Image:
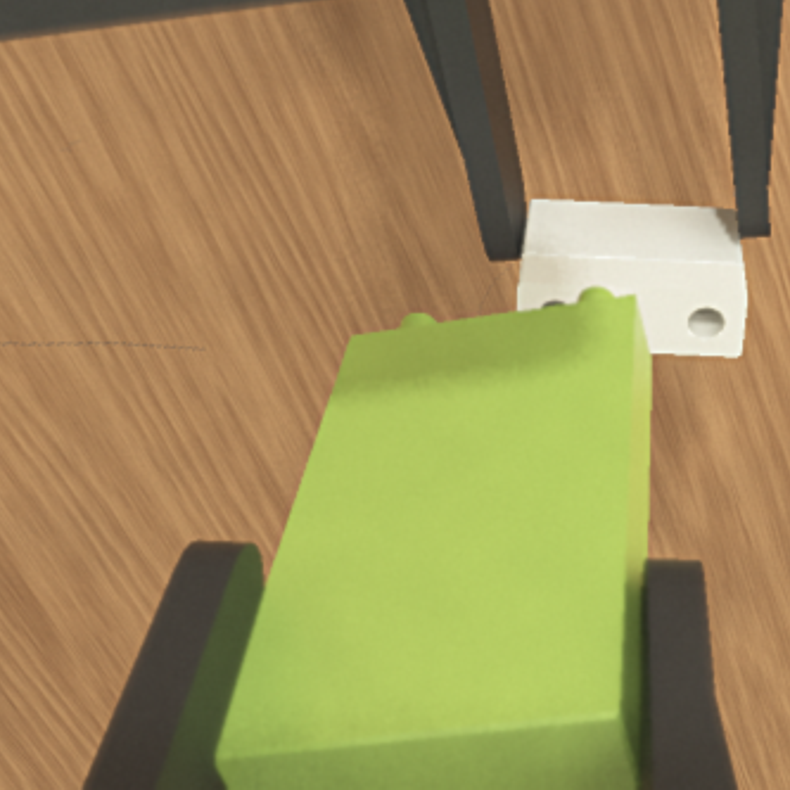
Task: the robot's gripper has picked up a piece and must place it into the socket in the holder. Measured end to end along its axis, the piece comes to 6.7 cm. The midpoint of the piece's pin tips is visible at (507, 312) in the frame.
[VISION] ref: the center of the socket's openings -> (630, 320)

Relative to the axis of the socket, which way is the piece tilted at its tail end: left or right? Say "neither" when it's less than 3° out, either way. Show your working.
Tip at (507, 312)
50 mm back along its center line: (452, 621)
If it were straight, that would be at (463, 610)
The difference has a component of 11.2 px left
At about 10.88 px/mm, that's 11.2 / 10.88 = 1.0 mm
Its tail end leans asin(1.0 / 50) = 1° that way, so its tip points right
=> neither

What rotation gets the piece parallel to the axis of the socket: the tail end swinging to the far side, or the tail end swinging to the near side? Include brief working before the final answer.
Tip at (507, 312)
50 mm back along its center line: (452, 621)
If it were straight, that would be at (463, 610)
The difference has a component of 11.9 px to the far side
At about 7.94 px/mm, that's 11.9 / 7.94 = 1.5 mm
Its tail end leans asin(1.5 / 50) = 2° that way, so its tip points to the near side
=> near side

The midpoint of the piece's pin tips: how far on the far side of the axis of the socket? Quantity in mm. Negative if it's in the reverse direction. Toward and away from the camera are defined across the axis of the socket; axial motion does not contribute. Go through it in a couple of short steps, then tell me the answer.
Tip at (507, 312), socket at (630, 320)
Gap along the axis ≈ 30.3 mm
Pushed straight in, it lands at (524, 196)
Its miss has a component of 116.2 px to the near side
Scale that way ≈ 5.88 px/mm
Offset = 116.2 / 5.88 = 19.8 mm
=> -19.8

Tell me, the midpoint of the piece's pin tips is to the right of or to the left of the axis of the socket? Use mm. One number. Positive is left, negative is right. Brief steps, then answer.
Tip at (507, 312), socket at (630, 320)
Gap along the axis ≈ 30.3 mm
Pushed straight in, it lands at (524, 196)
Its miss has a component of 114.4 px left
Scale that way ≈ 6.85 px/mm
Offset = 114.4 / 6.85 = 16.7 mm
=> +16.7

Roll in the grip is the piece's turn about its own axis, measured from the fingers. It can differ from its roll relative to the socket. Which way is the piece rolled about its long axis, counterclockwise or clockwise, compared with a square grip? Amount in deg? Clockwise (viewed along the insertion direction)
14° counterclockwise

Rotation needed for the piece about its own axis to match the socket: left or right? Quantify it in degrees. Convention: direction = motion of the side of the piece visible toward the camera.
14° right
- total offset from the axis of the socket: 25.9 mm
